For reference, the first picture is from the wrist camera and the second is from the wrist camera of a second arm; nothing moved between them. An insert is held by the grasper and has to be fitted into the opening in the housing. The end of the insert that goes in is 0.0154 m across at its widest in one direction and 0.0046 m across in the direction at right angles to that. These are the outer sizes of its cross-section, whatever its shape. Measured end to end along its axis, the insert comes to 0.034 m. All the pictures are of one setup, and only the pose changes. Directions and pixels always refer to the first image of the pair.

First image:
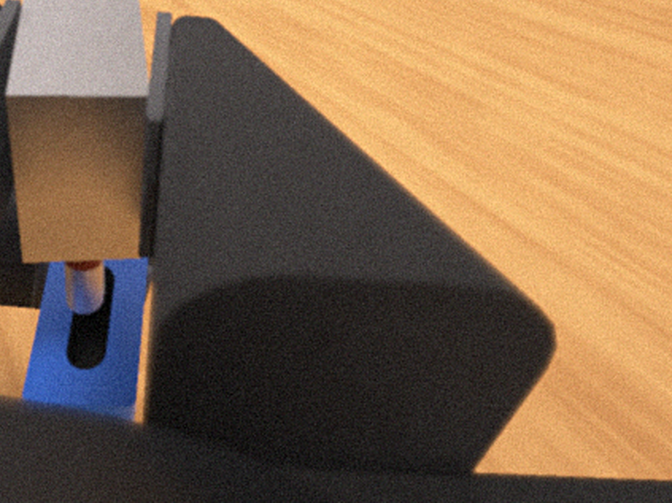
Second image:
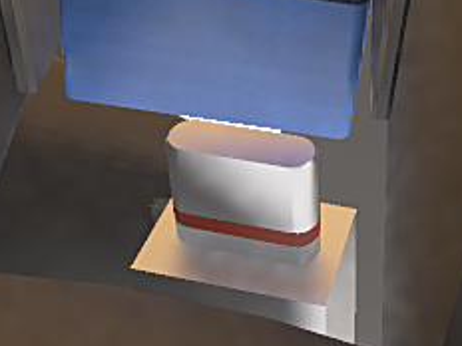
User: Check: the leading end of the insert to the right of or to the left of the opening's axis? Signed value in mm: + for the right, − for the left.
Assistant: -0.7

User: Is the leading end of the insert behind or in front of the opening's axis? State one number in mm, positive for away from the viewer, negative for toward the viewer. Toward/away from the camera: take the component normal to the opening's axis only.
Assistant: 2.2

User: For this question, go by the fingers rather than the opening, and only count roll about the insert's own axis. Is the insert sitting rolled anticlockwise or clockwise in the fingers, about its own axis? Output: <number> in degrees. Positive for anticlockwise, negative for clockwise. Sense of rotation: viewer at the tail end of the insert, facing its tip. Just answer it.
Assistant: 7

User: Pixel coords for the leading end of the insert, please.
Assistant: (85, 267)

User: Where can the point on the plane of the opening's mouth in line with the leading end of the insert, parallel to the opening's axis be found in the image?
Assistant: (86, 300)

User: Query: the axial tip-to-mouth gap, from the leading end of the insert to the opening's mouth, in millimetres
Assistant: 8.0

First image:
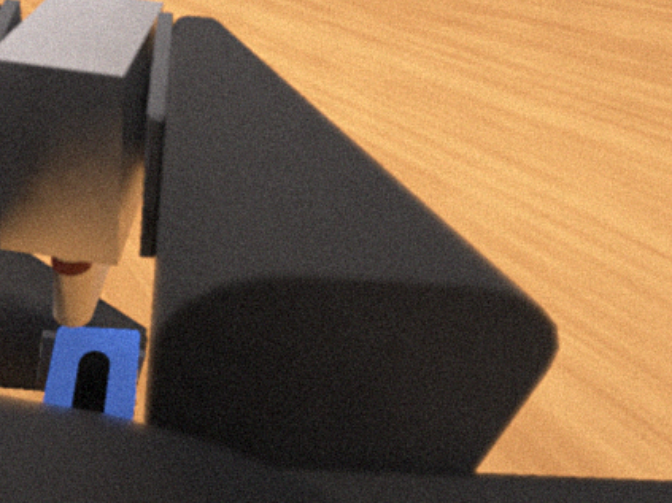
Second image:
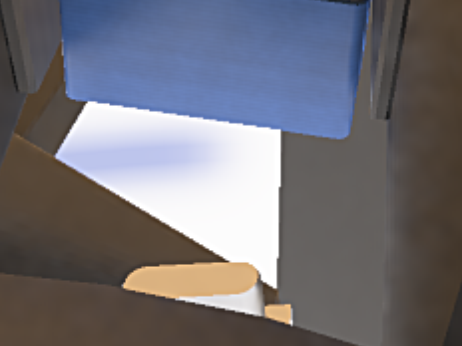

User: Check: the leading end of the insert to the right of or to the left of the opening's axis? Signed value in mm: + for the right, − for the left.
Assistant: -0.3

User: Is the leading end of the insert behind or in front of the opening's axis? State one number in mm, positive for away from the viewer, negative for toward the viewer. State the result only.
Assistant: -2.9

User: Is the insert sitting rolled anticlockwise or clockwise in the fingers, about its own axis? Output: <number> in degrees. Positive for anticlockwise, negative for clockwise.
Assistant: -8

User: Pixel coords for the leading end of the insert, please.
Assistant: (85, 283)

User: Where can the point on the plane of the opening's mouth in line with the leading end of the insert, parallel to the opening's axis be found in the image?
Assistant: (88, 413)

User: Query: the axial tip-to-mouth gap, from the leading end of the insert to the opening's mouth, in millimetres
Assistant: 30.4
